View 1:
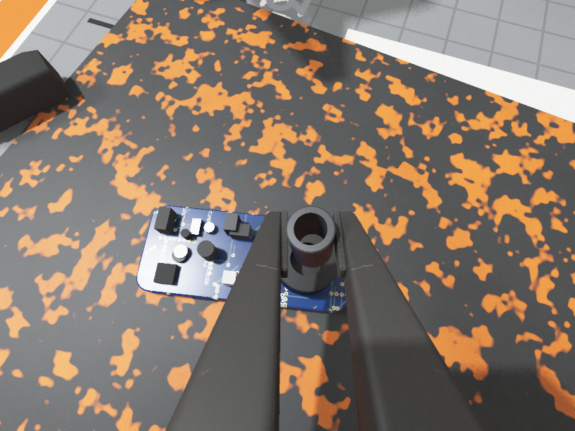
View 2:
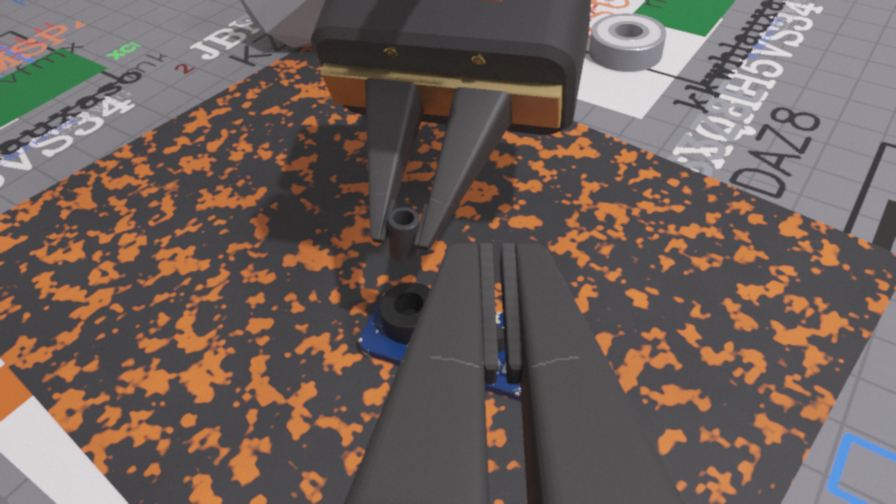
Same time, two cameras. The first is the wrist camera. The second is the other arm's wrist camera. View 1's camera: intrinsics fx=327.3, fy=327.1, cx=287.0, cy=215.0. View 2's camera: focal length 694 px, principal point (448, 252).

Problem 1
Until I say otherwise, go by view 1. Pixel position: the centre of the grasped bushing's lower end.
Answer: (312, 247)
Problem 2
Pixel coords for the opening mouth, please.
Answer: (306, 258)
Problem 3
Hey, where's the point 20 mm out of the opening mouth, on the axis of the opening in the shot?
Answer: (310, 245)
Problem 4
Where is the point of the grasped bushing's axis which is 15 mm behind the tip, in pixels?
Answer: (310, 232)
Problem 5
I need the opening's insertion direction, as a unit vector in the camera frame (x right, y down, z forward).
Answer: [0.00, 0.32, 0.95]
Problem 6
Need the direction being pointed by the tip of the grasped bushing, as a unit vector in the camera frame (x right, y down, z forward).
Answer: [0.10, 0.33, 0.94]
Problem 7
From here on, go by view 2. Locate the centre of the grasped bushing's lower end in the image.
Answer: (404, 251)
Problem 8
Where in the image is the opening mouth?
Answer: (408, 303)
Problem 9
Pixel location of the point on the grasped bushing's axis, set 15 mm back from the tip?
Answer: (403, 223)
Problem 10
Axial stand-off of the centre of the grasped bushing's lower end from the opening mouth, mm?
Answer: 28 mm
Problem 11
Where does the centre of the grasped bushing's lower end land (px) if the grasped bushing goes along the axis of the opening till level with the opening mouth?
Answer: (410, 299)
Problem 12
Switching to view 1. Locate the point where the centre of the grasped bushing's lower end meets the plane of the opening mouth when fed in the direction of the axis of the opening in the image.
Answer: (306, 265)
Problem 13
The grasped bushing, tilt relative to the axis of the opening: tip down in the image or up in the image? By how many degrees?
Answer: 0°
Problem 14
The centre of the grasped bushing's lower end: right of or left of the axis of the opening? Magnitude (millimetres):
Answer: 0 mm
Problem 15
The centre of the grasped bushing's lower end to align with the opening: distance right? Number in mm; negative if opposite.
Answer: 0
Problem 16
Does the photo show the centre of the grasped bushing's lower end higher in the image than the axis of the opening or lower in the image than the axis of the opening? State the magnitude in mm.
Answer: lower, 2 mm
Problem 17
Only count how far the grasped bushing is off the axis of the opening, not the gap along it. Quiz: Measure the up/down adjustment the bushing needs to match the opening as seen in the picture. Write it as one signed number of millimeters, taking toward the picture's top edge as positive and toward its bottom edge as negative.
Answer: +2 mm
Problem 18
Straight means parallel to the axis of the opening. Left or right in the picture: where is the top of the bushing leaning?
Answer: Left
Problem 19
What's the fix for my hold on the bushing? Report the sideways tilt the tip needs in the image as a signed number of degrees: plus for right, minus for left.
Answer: -5°
